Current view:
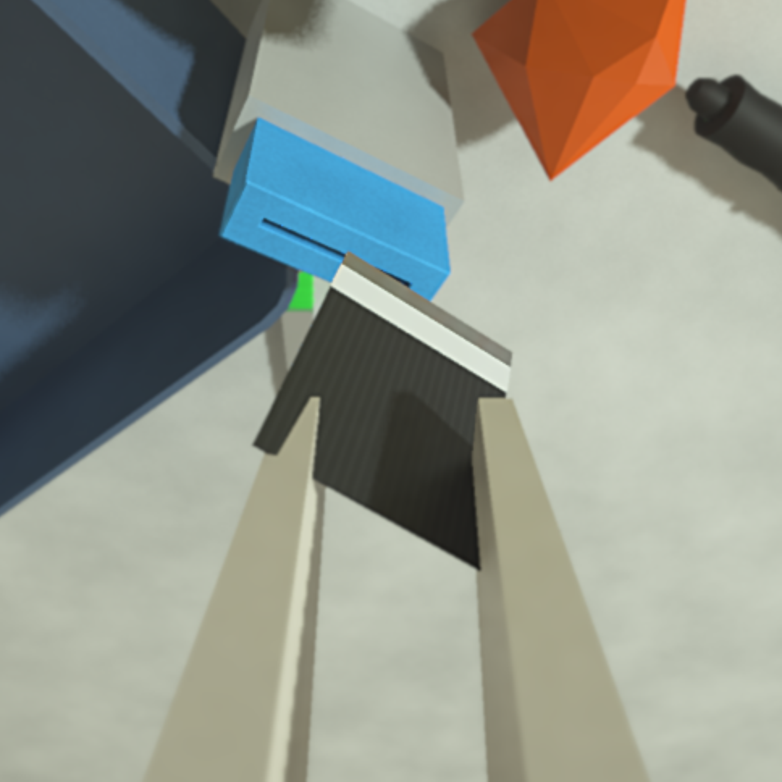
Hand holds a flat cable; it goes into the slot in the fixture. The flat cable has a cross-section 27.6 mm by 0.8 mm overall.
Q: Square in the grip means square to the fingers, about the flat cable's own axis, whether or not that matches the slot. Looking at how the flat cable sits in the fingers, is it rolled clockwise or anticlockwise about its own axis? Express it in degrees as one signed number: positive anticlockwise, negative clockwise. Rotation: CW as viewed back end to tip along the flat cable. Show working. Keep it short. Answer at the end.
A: Across its tip, its midline runs from (349, 254) to (509, 352)
Square in the fingers, that would run from (338, 295) to (525, 313)
So it's rolled about 30° clockwise
Answer: -30

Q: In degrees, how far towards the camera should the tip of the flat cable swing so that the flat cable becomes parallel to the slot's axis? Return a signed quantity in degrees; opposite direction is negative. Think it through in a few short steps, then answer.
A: If it were straight, the flat cable would be seen about 37° from end-on
It's seen about 31° from end-on
Its back end leans 37 - 31 = 6° nearer to the camera, so its tip points further from the camera
Answer: 6

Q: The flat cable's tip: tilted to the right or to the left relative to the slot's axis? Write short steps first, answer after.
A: Tip at (430, 304)
30 mm back along its center line: (392, 433)
If it were straight, that would be at (443, 459)
The difference has a component of 51.1 px to the left
At about 8.61 px/mm, that's 51.1 / 8.61 = 5.9 mm
Its back end leans asin(5.9 / 30) = 11° that way, so its tip points to the right
Answer: right

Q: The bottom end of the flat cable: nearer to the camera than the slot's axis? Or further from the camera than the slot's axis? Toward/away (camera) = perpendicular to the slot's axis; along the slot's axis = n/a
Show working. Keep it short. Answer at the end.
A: Tip at (430, 304), slot at (337, 255)
Gap along the axis ≈ 29.3 mm
Pushed straight in, it lands at (422, 196)
Its miss has a component of 58.9 px nearer to the camera
Scale that way ≈ 5.13 px/mm
Offset = 58.9 / 5.13 = 11.5 mm
Answer: nearer
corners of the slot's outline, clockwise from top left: (263, 218), (411, 284), (406, 290), (259, 225)
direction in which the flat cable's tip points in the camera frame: [0.16, -0.60, 0.78]
